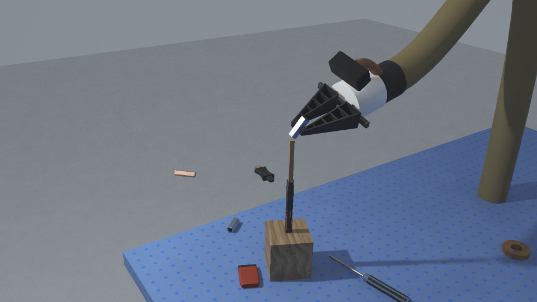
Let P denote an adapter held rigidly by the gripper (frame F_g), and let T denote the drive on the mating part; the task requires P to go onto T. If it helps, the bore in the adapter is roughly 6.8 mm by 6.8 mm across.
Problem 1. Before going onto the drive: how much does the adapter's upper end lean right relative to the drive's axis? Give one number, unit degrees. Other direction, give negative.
33.4
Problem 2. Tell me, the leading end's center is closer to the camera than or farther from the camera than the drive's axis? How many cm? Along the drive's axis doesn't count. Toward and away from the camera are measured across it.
Can't tell exactly from this view: probably between 1.0 cm closer and 0.4 cm farther. A closer look or another angle would help.
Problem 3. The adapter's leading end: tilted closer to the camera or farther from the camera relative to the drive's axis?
closer
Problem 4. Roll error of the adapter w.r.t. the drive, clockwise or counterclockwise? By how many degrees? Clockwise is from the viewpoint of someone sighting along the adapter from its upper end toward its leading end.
Hard to tell from this view: somewhere between 36.0° clockwise and 14.0° counterclockwise. I'd look again from closer, or from another side.
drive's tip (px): (292,139)
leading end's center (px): (292,136)
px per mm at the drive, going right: 0.7
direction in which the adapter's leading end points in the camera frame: [-0.57, 0.78, 0.27]
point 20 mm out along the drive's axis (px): (292,126)
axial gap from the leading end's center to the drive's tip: 0.6 cm
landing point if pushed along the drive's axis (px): (292,140)
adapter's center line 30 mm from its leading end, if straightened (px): (293,115)
